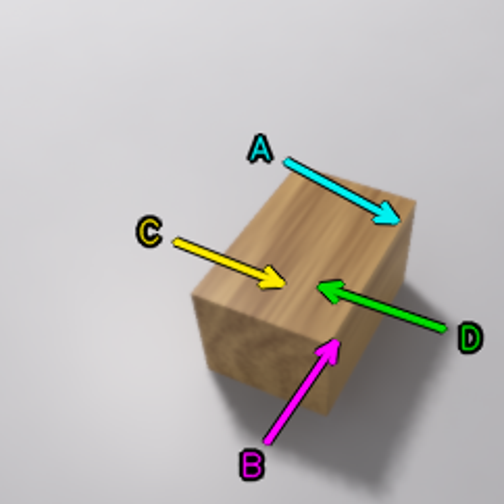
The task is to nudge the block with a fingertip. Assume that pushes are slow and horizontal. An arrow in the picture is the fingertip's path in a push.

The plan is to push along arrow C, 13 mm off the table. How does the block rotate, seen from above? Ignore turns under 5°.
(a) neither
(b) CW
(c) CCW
a
